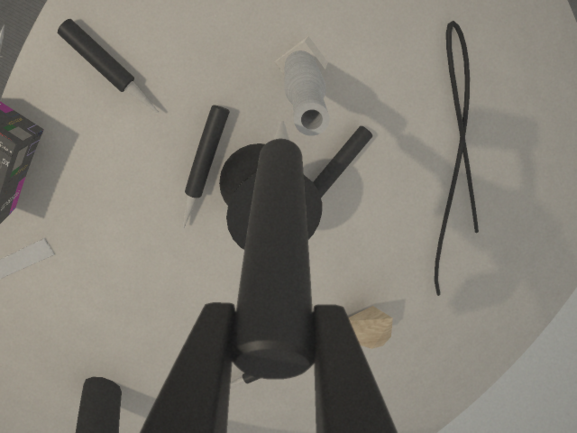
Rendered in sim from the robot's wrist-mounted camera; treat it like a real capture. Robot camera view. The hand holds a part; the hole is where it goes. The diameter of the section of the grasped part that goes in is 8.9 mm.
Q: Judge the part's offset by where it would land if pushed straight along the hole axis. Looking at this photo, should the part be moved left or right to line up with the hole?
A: It should be moved right.
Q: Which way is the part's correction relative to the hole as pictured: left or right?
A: Right
